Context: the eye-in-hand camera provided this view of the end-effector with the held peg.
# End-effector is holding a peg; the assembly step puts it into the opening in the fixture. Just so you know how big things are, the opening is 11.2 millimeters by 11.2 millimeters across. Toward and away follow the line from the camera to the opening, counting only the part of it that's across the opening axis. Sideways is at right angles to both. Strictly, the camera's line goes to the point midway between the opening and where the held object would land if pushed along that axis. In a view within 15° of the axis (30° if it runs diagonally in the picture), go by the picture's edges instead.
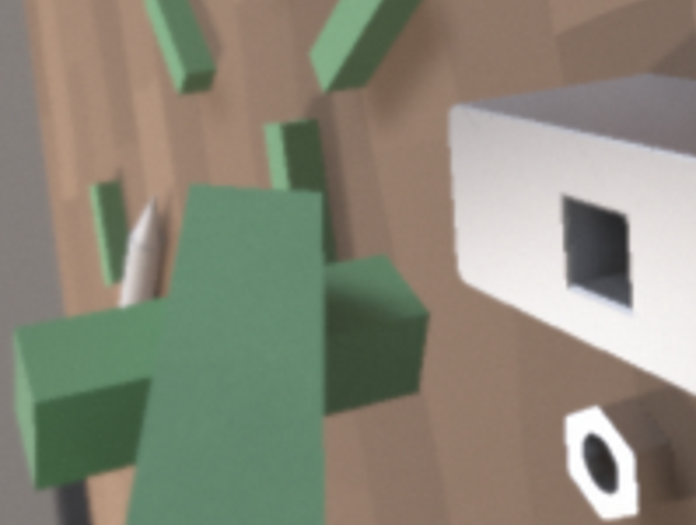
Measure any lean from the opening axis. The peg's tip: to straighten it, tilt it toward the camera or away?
Away, by 2°.
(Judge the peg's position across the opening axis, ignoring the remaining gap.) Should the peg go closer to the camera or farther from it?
Closer
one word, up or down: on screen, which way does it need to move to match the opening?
up
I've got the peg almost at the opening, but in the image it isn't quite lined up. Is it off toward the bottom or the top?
bottom
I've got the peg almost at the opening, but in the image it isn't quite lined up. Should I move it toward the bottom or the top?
top
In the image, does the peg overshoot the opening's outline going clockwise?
Yes.
